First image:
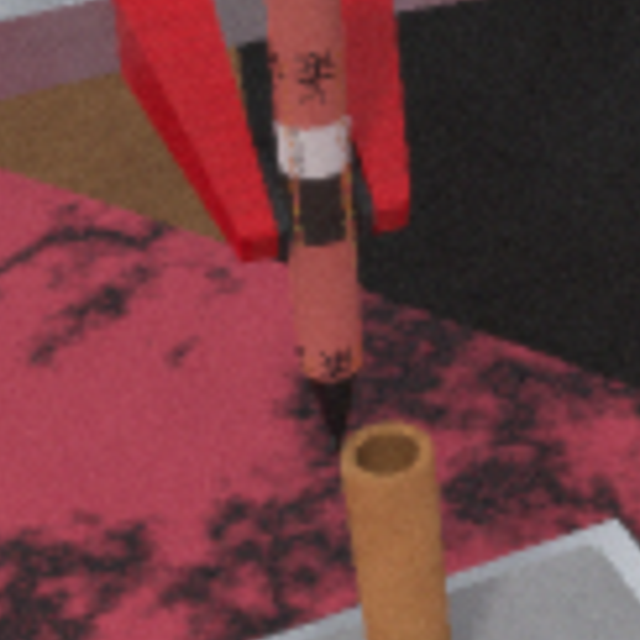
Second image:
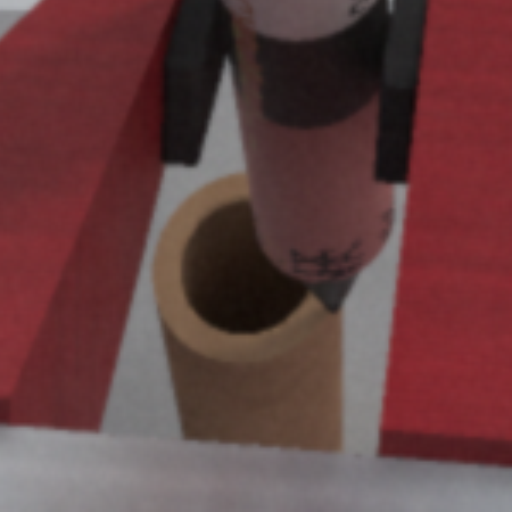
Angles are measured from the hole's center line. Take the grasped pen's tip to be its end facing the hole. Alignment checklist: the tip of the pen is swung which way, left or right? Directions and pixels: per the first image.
left
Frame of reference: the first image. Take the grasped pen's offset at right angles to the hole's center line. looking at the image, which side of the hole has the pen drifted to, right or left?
left
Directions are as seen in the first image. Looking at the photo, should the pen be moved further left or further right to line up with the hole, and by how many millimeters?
Further right, 8 mm
